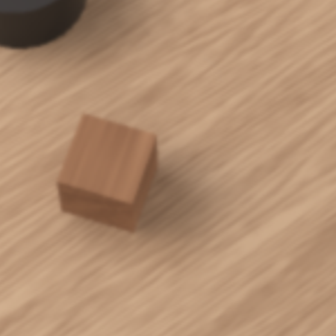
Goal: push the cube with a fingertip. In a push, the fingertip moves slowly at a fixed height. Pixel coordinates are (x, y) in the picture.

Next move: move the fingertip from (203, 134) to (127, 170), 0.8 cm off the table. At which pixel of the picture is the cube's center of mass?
(108, 173)

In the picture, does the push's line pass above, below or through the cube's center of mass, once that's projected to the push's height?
Through it

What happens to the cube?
It slides along with almost no turn.
